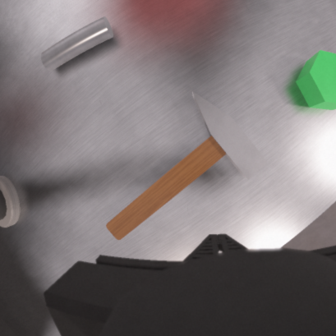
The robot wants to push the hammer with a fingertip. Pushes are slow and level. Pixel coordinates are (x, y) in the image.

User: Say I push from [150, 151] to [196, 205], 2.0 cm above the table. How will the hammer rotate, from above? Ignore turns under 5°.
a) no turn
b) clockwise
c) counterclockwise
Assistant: c
